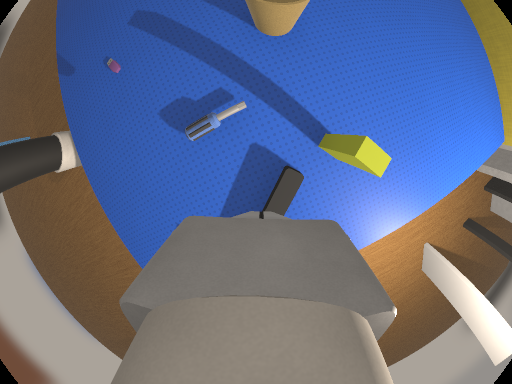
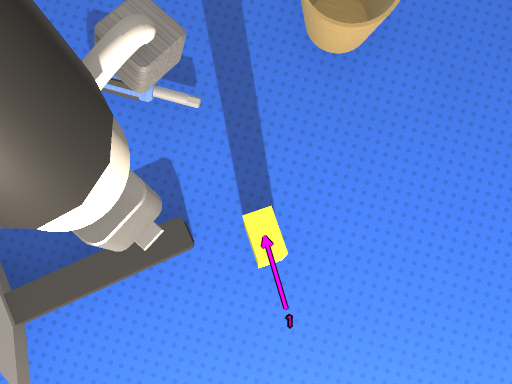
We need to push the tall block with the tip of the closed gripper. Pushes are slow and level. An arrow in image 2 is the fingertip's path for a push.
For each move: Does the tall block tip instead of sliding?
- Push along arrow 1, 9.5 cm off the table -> Yes.
